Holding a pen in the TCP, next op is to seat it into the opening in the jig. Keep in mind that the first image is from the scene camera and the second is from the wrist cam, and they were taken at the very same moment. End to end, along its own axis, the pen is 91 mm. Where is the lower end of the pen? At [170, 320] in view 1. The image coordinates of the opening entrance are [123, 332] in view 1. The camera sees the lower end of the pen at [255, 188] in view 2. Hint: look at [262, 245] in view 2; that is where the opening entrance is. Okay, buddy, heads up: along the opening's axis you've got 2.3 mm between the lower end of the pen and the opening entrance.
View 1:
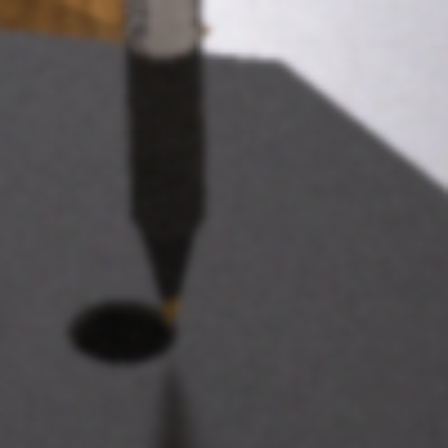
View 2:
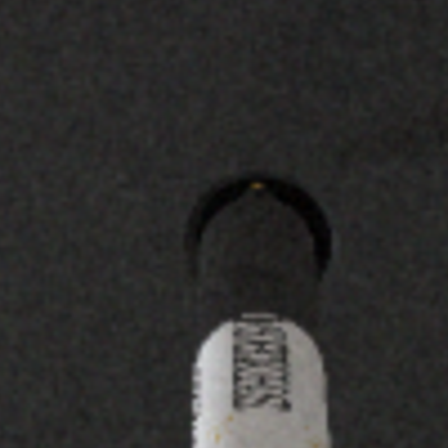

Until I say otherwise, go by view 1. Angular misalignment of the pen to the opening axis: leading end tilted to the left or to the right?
right
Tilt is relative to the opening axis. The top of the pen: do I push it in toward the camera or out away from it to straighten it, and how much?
Out away from the camera, 6 degrees
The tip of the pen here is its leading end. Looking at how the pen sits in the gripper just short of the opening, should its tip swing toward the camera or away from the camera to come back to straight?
Its tip should swing 6° toward the camera.
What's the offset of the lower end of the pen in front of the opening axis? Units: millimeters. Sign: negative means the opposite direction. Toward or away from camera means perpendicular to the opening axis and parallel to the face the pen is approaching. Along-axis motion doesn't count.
1.2
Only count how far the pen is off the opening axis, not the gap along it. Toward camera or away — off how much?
1.2 mm toward the camera.
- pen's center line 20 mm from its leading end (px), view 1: [167, 167]
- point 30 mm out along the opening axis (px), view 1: [124, 79]
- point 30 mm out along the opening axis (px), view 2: [212, 400]
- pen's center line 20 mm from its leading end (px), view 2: [257, 282]
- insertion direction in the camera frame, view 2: [0.10, -0.18, 0.98]
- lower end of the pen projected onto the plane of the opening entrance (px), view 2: [259, 178]
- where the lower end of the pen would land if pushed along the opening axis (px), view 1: [170, 339]
